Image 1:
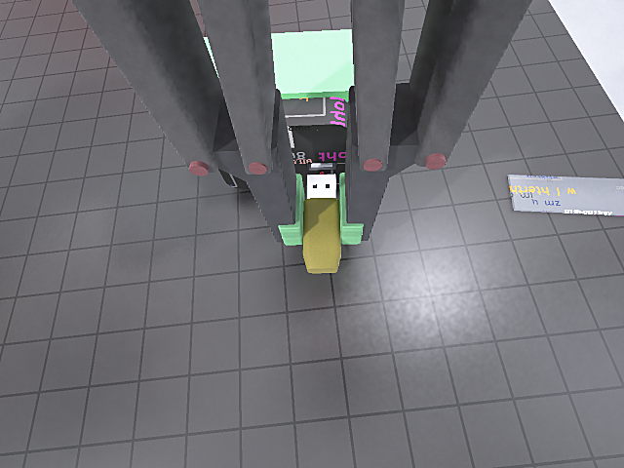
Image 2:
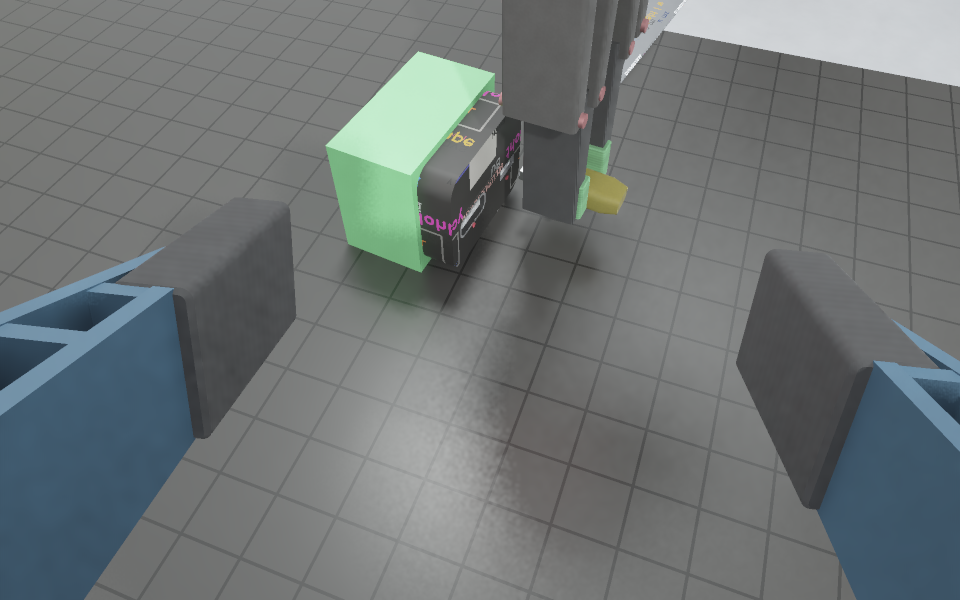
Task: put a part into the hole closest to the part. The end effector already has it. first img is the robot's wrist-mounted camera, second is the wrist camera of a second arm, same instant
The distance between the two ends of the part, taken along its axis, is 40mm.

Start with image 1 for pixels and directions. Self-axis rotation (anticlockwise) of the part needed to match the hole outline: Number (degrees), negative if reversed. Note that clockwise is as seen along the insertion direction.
0
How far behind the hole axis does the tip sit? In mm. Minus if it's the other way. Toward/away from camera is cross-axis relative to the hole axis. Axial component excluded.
-3.8
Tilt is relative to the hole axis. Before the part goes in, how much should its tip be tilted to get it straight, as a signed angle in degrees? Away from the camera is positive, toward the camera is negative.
+3°
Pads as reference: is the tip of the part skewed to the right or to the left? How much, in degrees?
0°
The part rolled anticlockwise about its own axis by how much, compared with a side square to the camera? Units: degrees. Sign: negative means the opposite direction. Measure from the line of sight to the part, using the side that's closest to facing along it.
2
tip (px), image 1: (321, 176)
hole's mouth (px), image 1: (321, 166)
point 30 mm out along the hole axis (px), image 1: (322, 228)
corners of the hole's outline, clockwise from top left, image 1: (307, 163), (336, 162), (336, 169), (307, 170)
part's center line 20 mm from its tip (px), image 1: (321, 220)
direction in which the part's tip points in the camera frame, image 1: [0.00, -0.93, 0.37]
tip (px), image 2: (525, 165)
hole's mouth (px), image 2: (506, 167)
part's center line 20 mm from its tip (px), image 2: (572, 182)
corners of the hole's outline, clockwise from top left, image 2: (513, 152), (513, 162), (500, 181), (500, 171)
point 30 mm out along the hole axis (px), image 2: (576, 190)
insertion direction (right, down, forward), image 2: [-0.89, -0.35, 0.28]
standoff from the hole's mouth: 7.8 mm
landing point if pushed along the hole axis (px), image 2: (507, 159)
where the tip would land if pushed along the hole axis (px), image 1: (321, 161)
